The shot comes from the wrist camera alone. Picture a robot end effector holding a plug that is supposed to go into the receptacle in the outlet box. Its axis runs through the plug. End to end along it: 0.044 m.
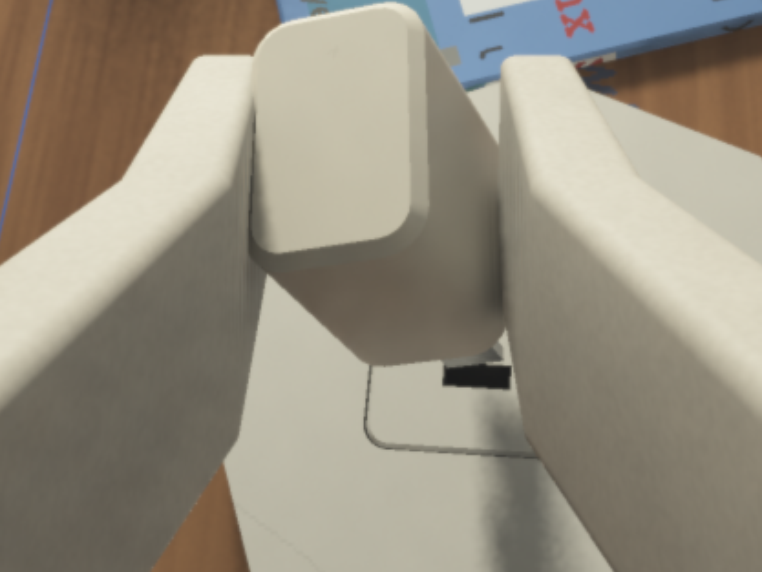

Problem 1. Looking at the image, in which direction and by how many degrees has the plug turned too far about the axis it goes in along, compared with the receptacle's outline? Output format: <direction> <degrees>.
counterclockwise 5
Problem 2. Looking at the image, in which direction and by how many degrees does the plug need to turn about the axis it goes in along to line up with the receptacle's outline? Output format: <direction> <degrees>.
clockwise 5
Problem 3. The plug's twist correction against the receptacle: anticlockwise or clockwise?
The twist correction is clockwise.
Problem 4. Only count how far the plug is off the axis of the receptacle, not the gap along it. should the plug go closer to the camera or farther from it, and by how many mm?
farther from the camera, 0.8 mm
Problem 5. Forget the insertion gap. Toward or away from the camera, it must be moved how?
Away from the camera
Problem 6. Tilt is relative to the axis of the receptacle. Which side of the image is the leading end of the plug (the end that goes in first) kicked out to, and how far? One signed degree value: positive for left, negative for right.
-14°
